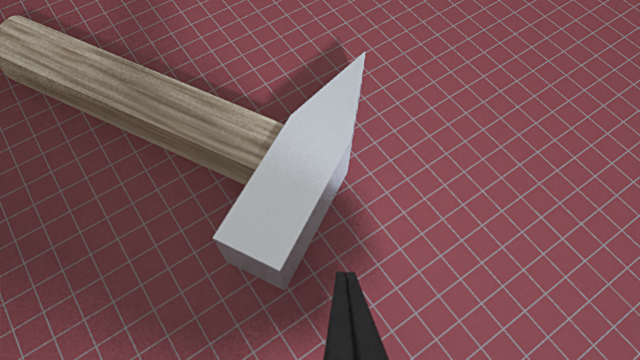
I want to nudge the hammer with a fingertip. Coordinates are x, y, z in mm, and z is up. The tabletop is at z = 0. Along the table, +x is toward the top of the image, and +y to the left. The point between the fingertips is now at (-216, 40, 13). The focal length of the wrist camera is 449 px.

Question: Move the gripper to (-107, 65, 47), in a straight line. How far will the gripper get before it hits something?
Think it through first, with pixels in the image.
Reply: Path of the gripper's tip: (345, 286) to (281, 2)
Height above the table: 13 mm to 47 mm
After 28 mm, a finger hits the hammer at (319, 197).
Answer: About 28 mm
